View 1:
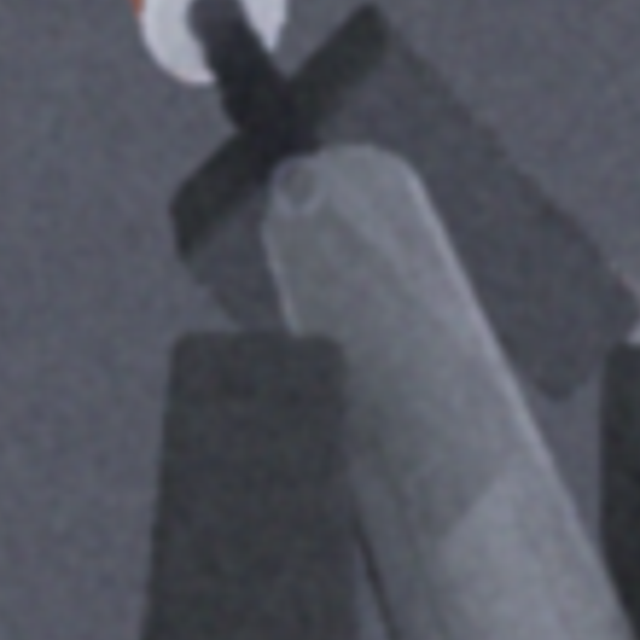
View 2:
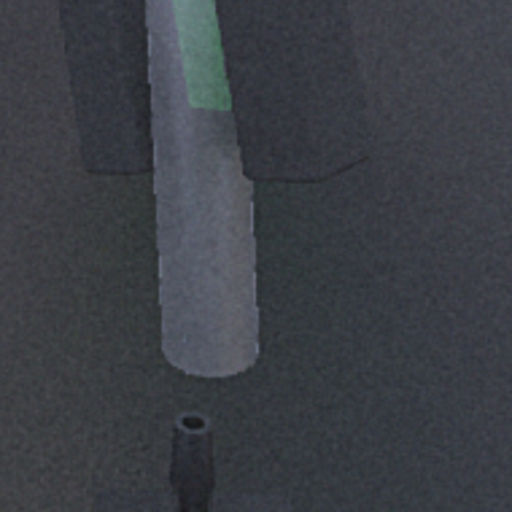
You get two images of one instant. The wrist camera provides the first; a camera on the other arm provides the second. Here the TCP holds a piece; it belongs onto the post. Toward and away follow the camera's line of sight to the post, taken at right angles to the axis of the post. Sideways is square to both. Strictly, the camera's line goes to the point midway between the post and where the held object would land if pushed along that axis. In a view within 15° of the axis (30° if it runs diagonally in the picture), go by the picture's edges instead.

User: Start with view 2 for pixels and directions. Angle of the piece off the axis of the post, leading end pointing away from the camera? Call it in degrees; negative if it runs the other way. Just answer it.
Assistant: 1
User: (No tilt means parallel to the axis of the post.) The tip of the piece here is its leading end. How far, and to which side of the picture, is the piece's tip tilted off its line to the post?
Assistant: 4° to the right
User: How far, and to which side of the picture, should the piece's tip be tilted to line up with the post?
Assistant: 4° to the left
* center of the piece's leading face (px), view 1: [346, 224]
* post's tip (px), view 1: [299, 186]
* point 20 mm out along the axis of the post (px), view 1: [391, 377]
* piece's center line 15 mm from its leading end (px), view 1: [411, 391]
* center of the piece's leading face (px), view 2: [210, 351]
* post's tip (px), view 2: [193, 422]
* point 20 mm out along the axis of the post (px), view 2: [197, 229]
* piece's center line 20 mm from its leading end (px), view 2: [202, 156]
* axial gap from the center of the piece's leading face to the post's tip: 7 mm
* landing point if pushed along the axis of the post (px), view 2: [208, 421]
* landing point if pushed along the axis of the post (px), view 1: [314, 163]
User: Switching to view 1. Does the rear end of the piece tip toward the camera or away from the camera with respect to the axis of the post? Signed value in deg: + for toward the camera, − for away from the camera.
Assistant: -1
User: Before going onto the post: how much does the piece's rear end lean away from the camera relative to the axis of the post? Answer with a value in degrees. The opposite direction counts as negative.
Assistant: 1
